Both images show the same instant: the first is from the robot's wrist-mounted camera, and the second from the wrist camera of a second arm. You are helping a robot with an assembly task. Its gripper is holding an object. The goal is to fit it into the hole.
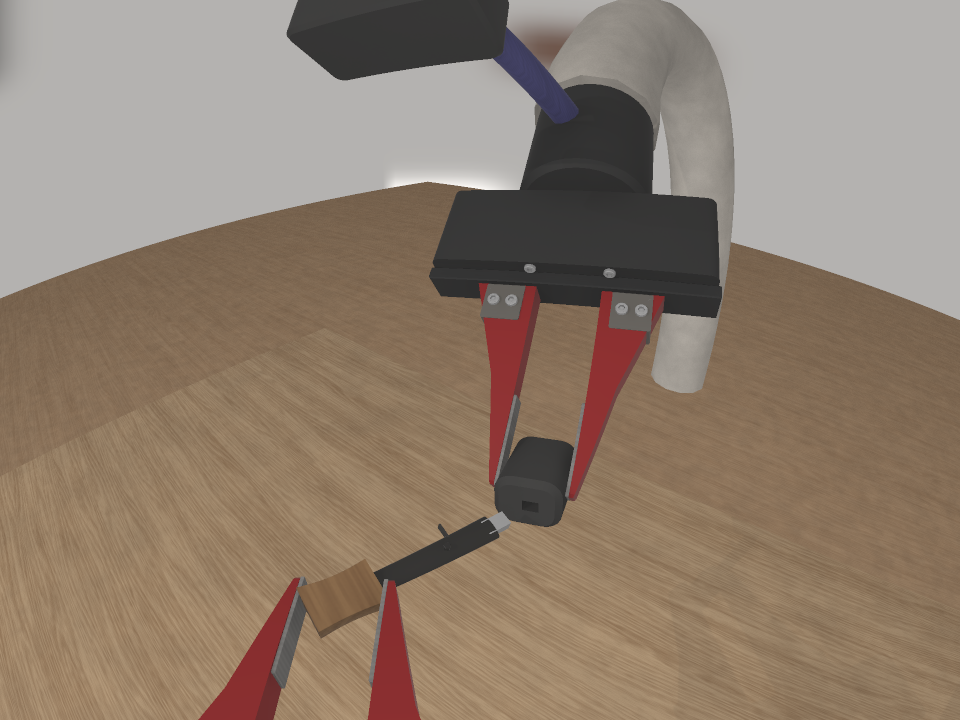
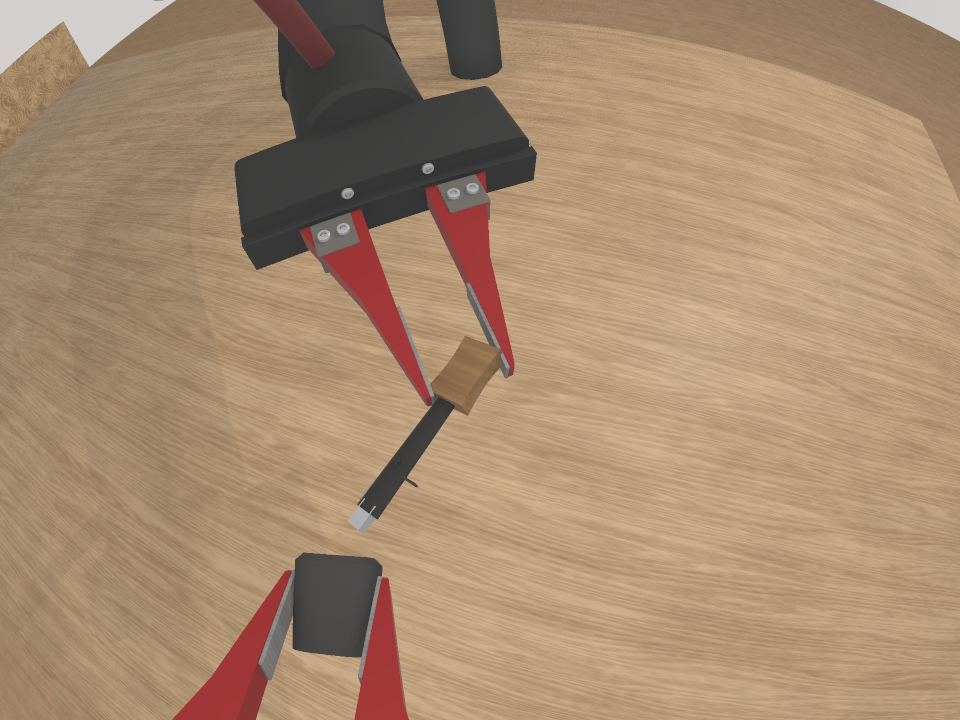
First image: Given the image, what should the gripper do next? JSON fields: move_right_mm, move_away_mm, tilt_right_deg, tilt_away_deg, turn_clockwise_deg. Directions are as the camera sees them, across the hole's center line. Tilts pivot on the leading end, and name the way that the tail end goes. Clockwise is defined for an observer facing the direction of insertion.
{"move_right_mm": 5.9, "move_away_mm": -1.9, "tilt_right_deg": 32, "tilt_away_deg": -12, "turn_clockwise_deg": -22}
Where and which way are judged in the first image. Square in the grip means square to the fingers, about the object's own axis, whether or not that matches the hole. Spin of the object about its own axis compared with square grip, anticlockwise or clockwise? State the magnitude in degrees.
Clockwise, 22 degrees
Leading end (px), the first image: [505, 519]
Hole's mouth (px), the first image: [530, 506]
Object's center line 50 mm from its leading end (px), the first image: [376, 583]
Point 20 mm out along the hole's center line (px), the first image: [513, 543]
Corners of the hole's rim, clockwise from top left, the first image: [521, 500], [538, 503], [538, 512], [521, 509]
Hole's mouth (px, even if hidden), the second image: [335, 555]
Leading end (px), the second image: [355, 527]
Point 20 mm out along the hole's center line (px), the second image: [338, 493]
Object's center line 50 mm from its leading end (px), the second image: [446, 401]
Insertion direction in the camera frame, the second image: [0.00, 0.91, -0.42]
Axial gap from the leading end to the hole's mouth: 9.2 mm
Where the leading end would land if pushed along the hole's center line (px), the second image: [354, 557]
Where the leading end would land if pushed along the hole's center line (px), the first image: [513, 503]
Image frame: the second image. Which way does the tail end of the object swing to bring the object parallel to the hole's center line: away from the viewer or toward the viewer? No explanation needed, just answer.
Away
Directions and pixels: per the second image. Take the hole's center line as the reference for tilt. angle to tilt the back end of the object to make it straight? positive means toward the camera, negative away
-10°
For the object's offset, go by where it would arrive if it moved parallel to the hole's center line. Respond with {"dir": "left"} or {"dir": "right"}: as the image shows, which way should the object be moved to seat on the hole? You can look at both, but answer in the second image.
{"dir": "left"}
